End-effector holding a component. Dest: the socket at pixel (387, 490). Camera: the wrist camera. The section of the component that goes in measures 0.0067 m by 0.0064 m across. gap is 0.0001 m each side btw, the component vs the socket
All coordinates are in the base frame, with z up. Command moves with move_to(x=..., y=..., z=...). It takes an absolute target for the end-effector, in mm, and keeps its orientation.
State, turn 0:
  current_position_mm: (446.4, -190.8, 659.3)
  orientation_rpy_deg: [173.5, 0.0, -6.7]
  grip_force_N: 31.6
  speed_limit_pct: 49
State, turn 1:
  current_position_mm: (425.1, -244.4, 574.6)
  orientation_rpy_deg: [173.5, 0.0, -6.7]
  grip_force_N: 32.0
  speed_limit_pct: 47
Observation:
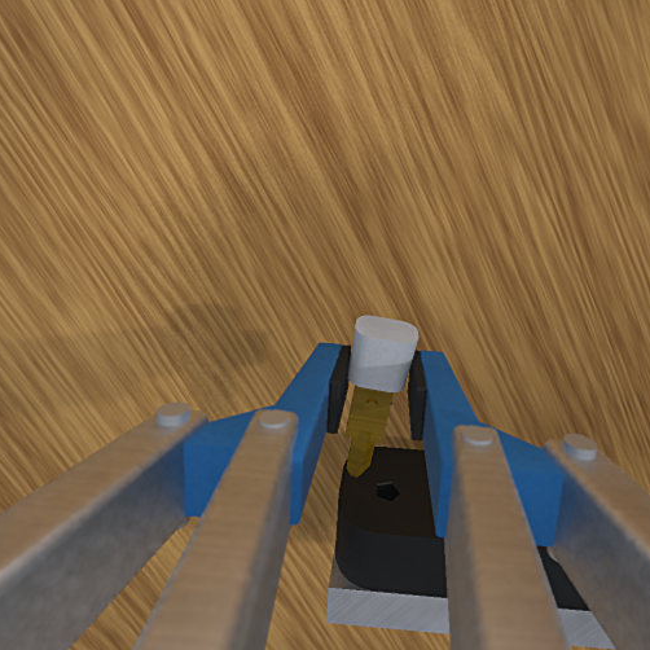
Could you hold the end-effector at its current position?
move_to(x=425.1, y=-244.4, z=574.6)

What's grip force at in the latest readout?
32.0 N

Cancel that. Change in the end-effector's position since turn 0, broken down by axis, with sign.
(-21.3, -53.6, -84.7)
